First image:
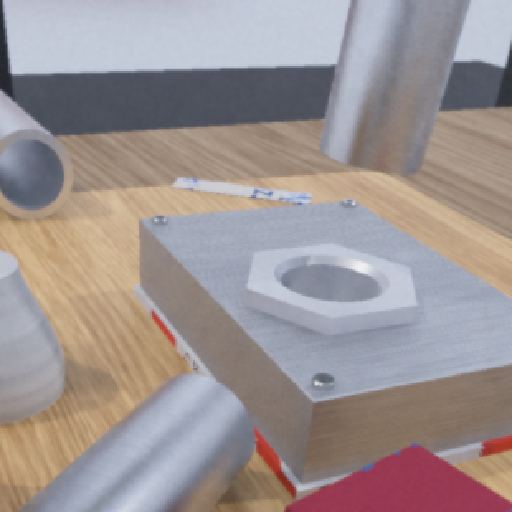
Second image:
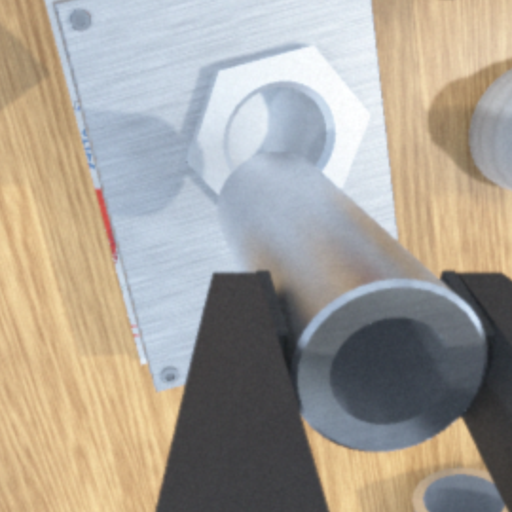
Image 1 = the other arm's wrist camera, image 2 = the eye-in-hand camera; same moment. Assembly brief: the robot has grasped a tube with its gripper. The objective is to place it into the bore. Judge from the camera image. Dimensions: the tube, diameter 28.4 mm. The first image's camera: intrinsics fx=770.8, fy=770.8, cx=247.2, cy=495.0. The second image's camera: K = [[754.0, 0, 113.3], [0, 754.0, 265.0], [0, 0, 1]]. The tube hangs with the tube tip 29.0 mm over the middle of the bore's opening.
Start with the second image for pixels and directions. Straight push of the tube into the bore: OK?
Not yet. Swing the tube's back end 6 degrees to the right, pivoting on its tip. Shift the tube 9.9 mm to the right and 11.0 mm toward the top of the picture. Then push it straight in.
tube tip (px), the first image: (370, 158)
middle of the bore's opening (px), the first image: (331, 277)
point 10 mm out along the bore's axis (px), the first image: (336, 242)
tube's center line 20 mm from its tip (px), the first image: (390, 76)
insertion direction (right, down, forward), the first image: [-0.07, 0.78, 0.62]
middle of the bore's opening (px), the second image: (279, 139)
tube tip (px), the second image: (273, 207)
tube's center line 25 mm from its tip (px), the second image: (296, 239)
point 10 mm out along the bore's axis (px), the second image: (291, 147)
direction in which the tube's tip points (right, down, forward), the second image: [0.00, -0.35, 0.94]
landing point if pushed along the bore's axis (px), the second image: (242, 179)
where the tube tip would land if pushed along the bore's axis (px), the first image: (353, 261)
